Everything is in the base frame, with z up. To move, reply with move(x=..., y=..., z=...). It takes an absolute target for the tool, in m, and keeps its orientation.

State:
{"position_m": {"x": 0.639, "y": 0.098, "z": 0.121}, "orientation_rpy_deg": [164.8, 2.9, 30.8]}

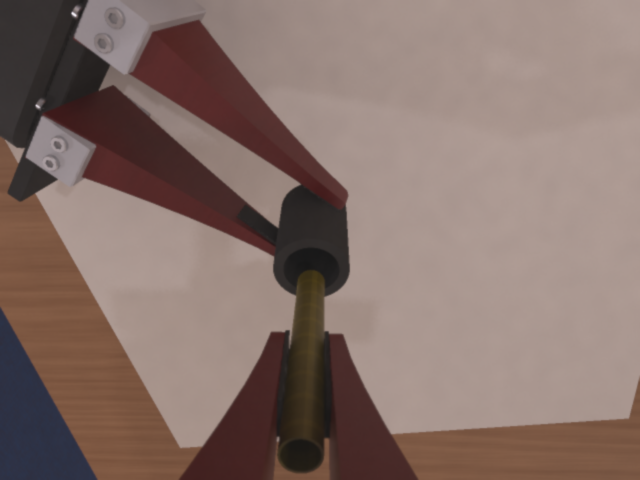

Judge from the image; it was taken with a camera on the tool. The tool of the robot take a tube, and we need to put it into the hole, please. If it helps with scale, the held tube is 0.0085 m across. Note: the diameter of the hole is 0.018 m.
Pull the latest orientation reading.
[164.8, 2.9, 30.8]
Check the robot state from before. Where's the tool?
{"x": 0.639, "y": 0.098, "z": 0.121}
